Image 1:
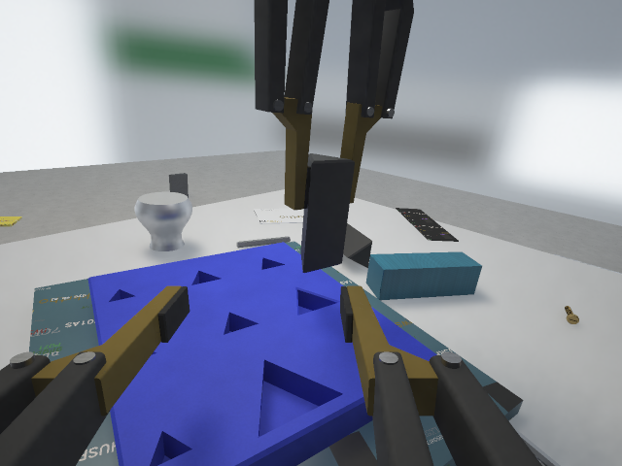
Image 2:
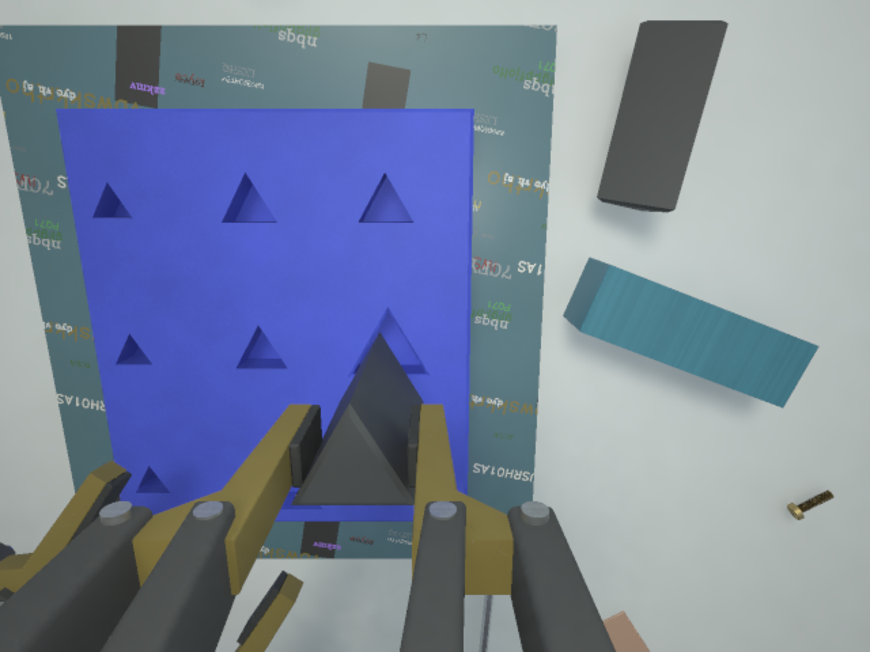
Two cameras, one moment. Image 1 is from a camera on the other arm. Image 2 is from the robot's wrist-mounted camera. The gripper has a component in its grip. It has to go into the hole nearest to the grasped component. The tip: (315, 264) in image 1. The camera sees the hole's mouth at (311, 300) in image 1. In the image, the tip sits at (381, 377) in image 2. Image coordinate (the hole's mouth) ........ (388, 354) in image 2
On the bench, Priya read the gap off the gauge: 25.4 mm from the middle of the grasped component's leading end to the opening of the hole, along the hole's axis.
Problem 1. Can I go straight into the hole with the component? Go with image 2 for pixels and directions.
Yes. It's lined up and straight, so guide it straight in.
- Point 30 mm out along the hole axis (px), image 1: (316, 256)
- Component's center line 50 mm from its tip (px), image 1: (323, 180)
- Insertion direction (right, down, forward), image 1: [-0.08, 0.93, 0.37]
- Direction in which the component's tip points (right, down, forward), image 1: [-0.08, 0.93, 0.37]
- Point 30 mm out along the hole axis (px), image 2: (380, 381)
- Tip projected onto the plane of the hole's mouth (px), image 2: (388, 354)
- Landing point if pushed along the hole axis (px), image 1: (311, 300)
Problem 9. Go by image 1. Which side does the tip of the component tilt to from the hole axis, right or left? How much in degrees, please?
0 degrees
